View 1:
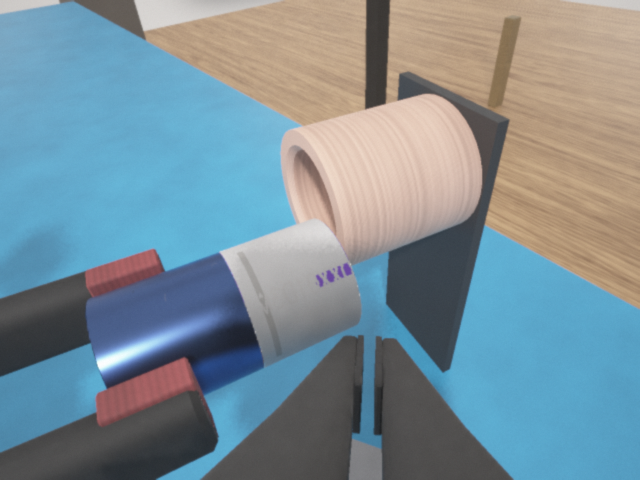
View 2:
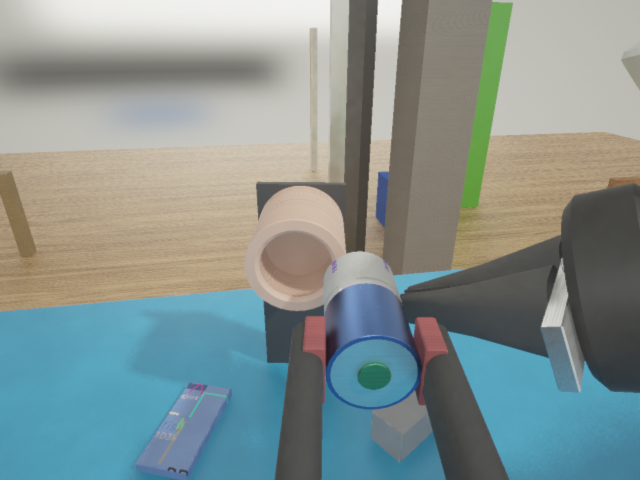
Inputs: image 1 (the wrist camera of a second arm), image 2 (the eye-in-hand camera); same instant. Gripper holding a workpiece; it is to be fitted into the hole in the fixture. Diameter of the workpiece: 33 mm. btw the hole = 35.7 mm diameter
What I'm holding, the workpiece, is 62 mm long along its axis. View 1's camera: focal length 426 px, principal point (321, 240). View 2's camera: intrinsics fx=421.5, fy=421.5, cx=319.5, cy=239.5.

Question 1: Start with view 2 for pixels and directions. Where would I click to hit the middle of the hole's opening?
(295, 267)
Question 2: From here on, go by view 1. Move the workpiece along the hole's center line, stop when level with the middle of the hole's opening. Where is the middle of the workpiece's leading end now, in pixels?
(353, 264)
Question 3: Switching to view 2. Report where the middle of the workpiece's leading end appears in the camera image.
(358, 282)
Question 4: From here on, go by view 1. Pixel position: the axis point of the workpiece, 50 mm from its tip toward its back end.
(158, 343)
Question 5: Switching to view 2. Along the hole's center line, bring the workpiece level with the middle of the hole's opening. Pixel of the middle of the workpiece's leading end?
(357, 275)
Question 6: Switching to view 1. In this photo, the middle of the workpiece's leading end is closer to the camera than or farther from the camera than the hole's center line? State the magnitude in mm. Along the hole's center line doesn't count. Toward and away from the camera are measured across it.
closer, 20 mm
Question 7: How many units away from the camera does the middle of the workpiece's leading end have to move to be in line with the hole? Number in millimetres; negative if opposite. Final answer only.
20
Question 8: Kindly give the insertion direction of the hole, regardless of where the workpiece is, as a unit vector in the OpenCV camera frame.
[0.90, -0.32, 0.30]
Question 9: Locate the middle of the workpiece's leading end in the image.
(332, 272)
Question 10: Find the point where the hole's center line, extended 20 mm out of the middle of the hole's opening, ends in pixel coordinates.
(253, 221)
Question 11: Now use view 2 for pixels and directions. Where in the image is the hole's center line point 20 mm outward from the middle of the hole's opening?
(292, 289)
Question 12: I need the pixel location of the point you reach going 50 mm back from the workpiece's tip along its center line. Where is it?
(370, 353)
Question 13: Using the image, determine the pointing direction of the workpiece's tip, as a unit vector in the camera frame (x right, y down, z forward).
[-0.01, -0.42, 0.91]
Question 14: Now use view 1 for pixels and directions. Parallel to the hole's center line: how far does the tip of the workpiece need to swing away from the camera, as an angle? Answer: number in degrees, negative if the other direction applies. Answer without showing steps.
-1
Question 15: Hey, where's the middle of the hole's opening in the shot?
(309, 203)
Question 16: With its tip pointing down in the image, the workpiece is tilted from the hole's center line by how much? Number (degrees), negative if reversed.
-1
